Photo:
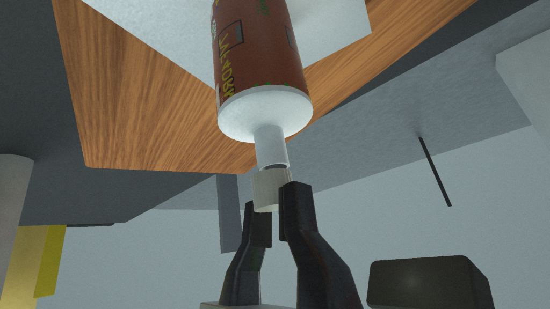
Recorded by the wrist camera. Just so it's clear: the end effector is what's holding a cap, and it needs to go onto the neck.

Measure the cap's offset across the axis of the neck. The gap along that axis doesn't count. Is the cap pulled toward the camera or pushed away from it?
pushed
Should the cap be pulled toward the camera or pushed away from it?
pulled
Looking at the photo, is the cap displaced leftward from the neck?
Yes
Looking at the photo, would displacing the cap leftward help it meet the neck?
No
